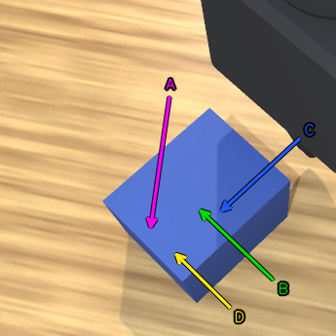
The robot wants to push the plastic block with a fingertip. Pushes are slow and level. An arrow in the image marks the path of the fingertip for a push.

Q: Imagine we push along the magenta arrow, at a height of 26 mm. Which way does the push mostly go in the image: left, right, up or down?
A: down

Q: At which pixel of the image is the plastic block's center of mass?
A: [203, 209]

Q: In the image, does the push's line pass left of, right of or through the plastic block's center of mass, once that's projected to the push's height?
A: Left of it

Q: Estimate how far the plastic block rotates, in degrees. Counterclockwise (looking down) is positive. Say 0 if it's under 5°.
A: 22
